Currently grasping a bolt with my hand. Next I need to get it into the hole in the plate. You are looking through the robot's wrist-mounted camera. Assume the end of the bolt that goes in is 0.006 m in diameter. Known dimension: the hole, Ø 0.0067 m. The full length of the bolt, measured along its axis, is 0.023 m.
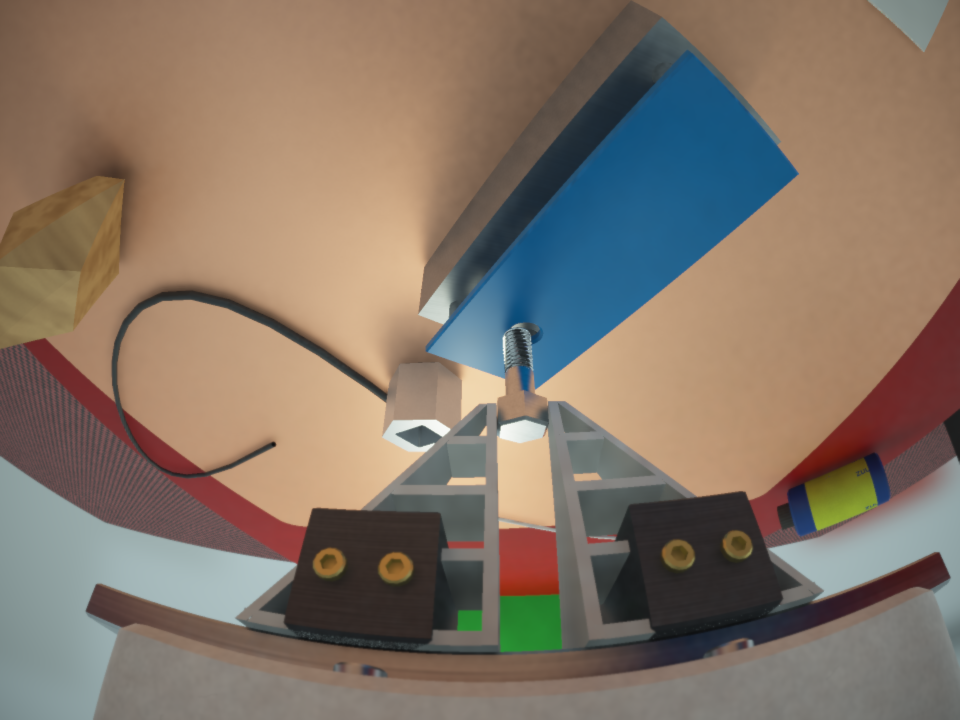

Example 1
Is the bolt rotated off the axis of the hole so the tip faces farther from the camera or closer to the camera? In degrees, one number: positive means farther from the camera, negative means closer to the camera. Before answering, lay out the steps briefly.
Tip at (516, 335)
20 mm back along its center line: (521, 417)
If it were straight, that would be at (521, 417)
The difference has a component of 0.0 px farther from the camera
At about 2.53 px/mm, that's 0.0 / 2.53 = 0.0 mm
Its tail end leans asin(0.0 / 20) = 0° that way
Final answer: 0
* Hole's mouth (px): (525, 334)
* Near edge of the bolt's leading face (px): (516, 326)
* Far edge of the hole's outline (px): (525, 344)
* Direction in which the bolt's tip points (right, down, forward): [0.00, -0.81, 0.59]
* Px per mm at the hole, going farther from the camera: 2.9
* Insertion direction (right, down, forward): [0.00, -0.81, 0.59]
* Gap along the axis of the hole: 0.2 mm
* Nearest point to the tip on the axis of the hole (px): (525, 335)
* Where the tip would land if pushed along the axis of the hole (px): (516, 334)
